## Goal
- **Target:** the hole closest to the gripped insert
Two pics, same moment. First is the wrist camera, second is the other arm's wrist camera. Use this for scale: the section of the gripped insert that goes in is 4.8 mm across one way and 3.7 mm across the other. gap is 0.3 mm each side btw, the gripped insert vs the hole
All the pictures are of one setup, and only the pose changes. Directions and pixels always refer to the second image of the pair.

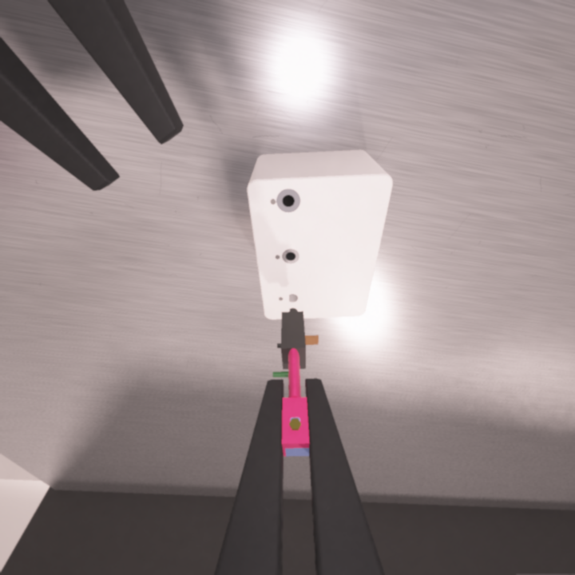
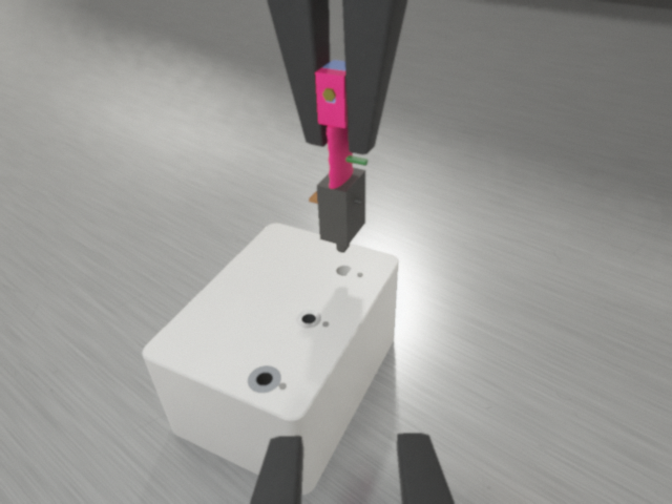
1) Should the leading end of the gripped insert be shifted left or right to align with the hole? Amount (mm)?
0.0 mm

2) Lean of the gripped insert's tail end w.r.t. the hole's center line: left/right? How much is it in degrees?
0 degrees

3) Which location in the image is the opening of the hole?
[344, 270]

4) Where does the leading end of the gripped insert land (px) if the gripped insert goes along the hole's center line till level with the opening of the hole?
[344, 270]

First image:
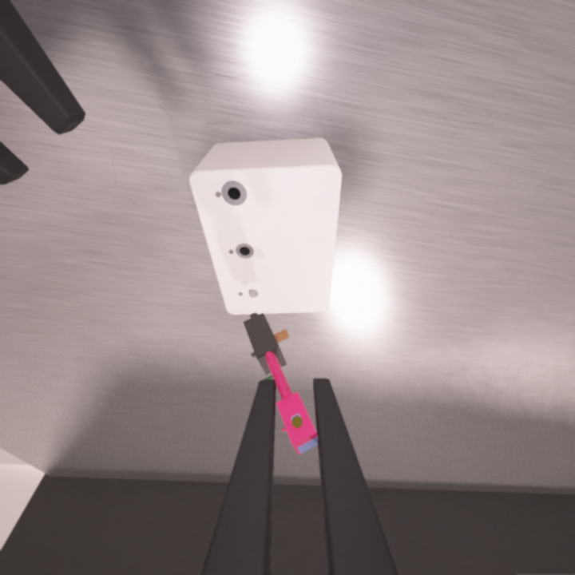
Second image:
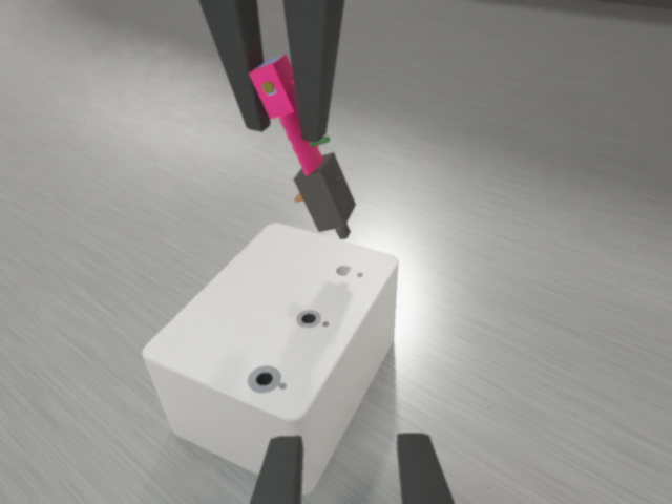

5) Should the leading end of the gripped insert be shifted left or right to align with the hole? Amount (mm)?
Left, 0.8 mm

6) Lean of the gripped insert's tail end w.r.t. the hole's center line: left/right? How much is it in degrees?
Left, 20 degrees

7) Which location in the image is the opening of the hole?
[344, 270]

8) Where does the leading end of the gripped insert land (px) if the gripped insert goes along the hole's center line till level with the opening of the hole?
[346, 262]

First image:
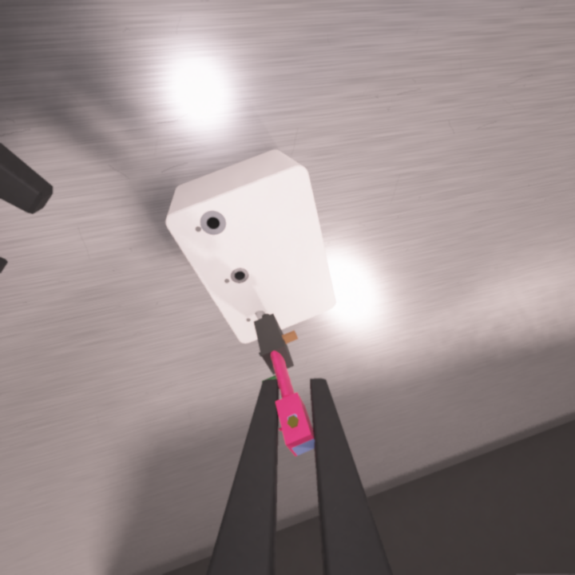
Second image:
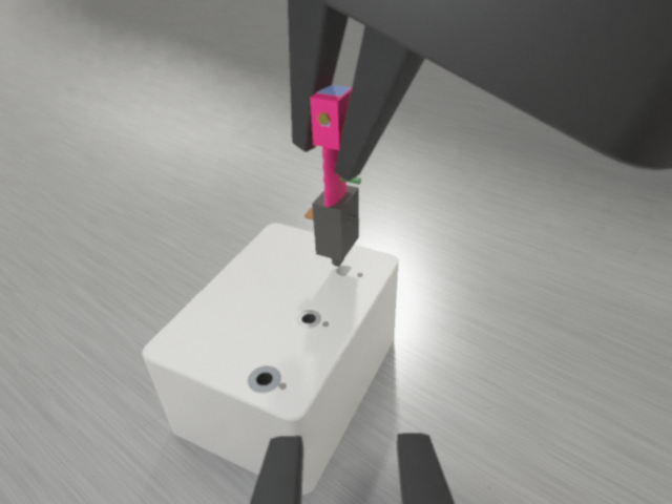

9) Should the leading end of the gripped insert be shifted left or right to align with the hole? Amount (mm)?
Right, 1.8 mm

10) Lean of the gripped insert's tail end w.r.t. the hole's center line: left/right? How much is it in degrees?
0 degrees

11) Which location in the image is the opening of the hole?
[344, 270]

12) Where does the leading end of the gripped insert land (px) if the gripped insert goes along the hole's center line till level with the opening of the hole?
[338, 267]

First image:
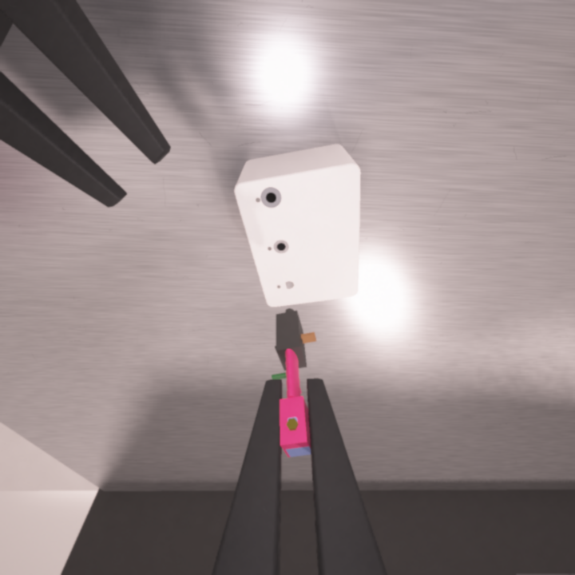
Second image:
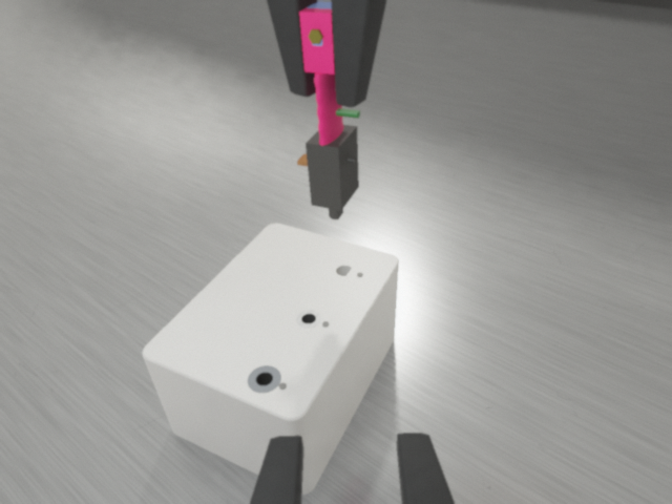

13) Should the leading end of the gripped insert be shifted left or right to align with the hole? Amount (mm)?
Right, 1.7 mm

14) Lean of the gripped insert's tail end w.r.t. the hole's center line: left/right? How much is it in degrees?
Left, 1 degree

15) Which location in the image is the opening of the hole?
[344, 270]

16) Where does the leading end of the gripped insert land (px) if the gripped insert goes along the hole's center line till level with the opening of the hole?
[339, 276]

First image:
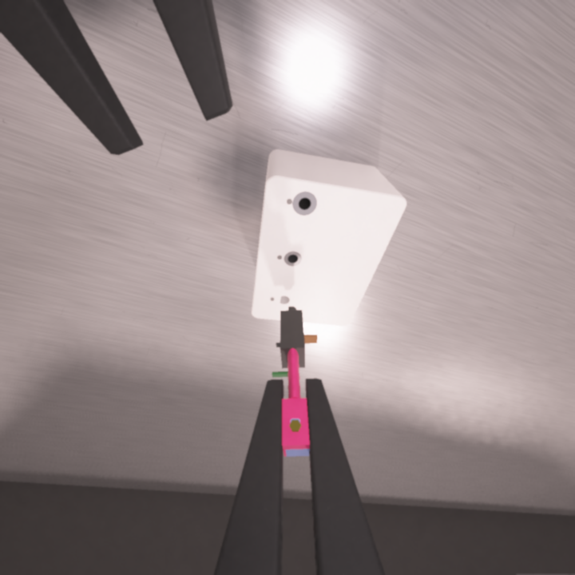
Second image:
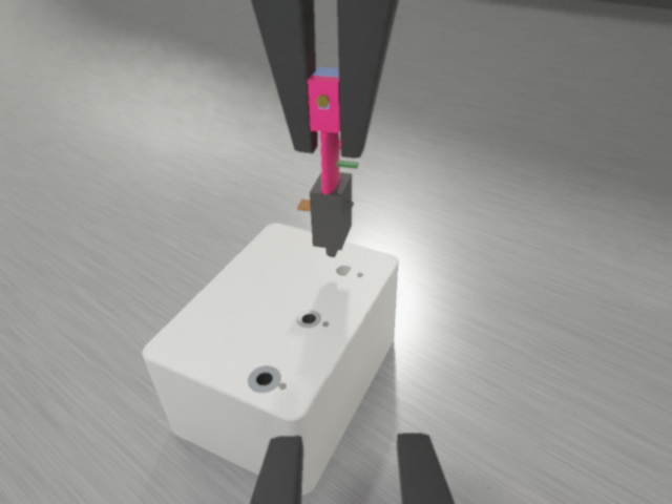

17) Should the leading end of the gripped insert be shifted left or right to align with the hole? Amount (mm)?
Right, 3.4 mm

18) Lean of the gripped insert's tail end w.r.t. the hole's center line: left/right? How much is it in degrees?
Right, 1 degree

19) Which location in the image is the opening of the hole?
[344, 270]

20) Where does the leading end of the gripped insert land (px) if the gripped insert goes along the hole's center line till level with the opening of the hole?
[333, 270]
